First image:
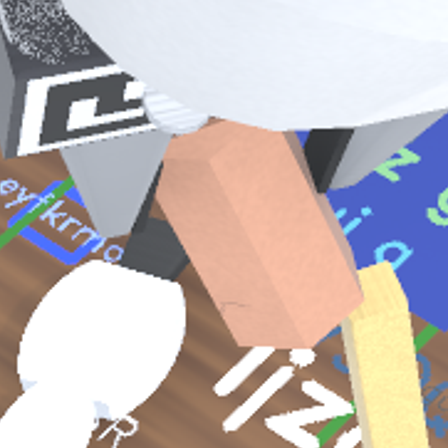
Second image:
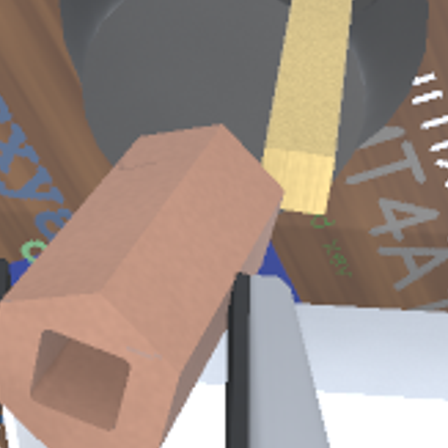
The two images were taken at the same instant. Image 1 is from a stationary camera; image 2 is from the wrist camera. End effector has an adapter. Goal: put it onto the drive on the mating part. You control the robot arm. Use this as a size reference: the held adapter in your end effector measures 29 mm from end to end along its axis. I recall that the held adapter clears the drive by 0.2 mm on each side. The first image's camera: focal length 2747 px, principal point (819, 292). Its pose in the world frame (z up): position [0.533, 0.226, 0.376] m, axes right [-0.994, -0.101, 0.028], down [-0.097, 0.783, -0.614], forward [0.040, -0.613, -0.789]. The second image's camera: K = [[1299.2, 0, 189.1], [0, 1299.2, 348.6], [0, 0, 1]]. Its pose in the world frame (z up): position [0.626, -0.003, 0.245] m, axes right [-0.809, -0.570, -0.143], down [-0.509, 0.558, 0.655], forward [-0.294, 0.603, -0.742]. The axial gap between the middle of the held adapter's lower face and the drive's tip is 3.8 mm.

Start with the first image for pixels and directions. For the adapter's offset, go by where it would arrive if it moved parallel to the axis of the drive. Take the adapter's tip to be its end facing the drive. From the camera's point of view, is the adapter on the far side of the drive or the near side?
The near side
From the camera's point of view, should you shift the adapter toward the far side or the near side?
The far side
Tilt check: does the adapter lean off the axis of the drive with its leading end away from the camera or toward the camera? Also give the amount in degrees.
Toward, 5 degrees
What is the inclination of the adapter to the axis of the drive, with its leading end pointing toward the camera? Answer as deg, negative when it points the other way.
5
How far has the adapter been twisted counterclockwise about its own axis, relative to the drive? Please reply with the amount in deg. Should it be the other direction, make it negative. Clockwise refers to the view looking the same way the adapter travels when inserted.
-7
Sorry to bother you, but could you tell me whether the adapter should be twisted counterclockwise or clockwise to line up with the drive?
Counterclockwise
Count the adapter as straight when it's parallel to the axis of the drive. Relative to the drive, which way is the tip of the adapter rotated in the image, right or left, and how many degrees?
Right, 11 degrees
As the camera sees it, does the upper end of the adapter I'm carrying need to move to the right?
Yes
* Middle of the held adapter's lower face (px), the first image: (296, 298)
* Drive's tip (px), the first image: (370, 291)
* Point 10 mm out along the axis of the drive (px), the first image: (360, 231)
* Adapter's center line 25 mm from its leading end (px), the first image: (211, 135)
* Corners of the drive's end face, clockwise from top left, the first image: (331, 278), (388, 260), (408, 303), (351, 322)
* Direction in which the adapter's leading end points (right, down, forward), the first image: [0.18, 0.63, 0.76]
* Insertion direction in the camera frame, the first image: [-0.03, 0.61, 0.79]
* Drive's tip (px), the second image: (295, 181)
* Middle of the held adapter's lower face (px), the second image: (202, 200)
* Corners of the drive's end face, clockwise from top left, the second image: (264, 147), (335, 157), (324, 215), (256, 205)
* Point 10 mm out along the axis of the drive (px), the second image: (285, 248)
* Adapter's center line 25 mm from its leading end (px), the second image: (101, 348)
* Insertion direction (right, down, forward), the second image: [0.14, -0.66, 0.74]
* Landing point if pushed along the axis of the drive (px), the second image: (208, 176)
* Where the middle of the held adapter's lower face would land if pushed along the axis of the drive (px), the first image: (300, 320)
